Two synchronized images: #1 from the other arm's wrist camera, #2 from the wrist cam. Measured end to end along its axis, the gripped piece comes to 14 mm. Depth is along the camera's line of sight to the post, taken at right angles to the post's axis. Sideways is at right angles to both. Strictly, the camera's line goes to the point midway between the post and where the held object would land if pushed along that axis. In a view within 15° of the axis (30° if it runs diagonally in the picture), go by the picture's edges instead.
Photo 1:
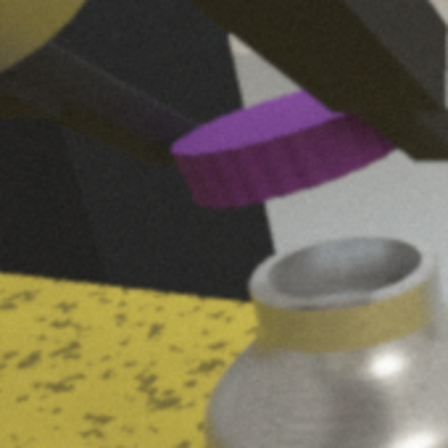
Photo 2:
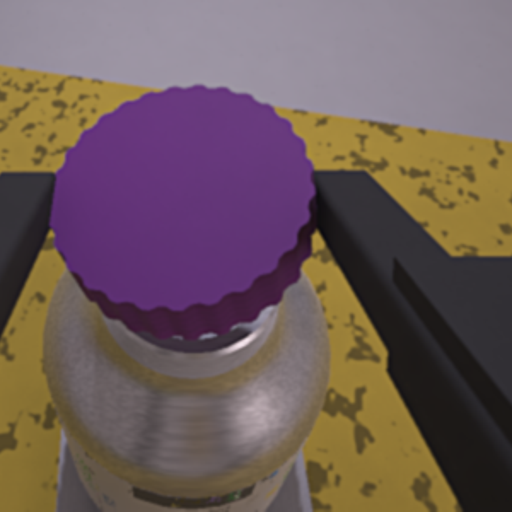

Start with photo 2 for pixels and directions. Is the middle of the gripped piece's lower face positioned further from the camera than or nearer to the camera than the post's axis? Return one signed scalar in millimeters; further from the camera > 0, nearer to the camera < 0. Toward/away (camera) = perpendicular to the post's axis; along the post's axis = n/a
-7.0
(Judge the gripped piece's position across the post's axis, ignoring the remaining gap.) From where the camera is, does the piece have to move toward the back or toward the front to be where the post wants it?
back
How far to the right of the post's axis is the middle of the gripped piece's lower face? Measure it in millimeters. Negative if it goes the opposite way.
-1.3
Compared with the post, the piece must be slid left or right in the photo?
Right
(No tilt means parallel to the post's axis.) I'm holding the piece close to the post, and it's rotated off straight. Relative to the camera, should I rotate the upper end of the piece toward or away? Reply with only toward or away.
away
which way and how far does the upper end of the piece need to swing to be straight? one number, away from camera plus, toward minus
+2°
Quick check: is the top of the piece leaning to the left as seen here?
Yes.
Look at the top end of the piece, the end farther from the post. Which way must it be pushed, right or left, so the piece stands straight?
Right
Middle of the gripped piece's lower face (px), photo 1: [308, 161]
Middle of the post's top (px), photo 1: [345, 266]
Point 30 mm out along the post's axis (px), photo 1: [327, 165]
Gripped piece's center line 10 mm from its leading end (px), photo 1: [292, 125]
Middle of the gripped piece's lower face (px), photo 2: [187, 216]
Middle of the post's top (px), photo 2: [189, 263]
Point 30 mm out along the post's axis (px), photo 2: [193, 199]
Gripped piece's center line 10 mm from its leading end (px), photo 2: [178, 191]
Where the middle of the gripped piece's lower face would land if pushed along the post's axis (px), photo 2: [183, 286]
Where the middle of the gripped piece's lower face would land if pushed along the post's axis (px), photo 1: [330, 276]
